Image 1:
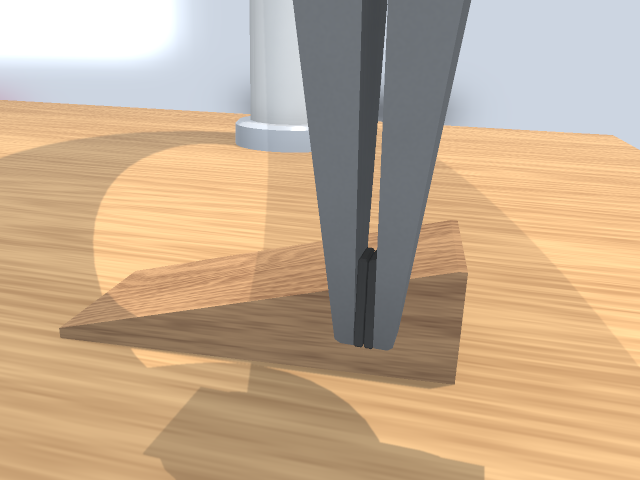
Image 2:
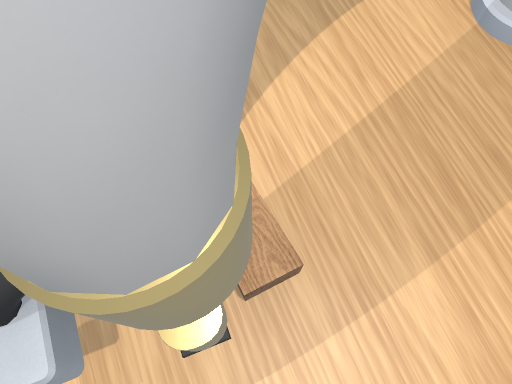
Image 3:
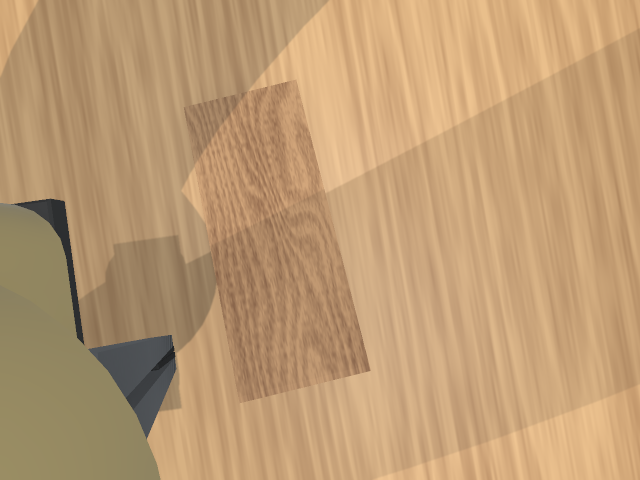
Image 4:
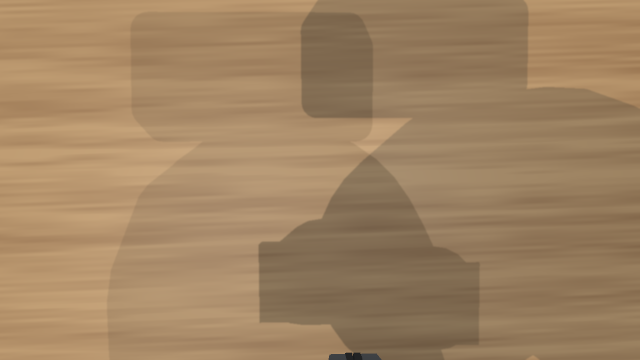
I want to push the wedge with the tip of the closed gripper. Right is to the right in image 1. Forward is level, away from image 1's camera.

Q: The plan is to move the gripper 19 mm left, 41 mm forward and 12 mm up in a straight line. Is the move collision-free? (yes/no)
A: yes
